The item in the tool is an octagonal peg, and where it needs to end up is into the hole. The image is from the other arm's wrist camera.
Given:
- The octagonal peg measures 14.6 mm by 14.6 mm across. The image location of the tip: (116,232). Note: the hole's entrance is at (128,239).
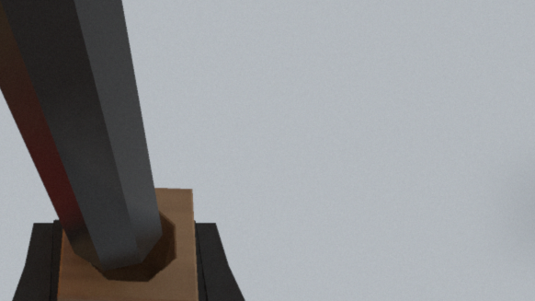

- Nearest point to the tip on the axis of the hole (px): (129,234)
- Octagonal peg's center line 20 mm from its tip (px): (93,156)
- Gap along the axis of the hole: 2 mm
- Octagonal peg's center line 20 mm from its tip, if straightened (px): (121,154)
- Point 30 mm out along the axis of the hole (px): (142,113)
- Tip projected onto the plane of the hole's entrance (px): (116,237)
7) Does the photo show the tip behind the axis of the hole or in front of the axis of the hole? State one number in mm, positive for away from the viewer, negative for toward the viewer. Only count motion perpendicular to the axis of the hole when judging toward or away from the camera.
0
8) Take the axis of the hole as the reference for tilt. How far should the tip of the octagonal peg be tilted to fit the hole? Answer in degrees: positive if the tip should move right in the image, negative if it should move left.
-11.2°
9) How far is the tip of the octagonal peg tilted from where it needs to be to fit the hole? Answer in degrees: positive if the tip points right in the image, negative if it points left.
+11.2°
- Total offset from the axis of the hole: 2 mm
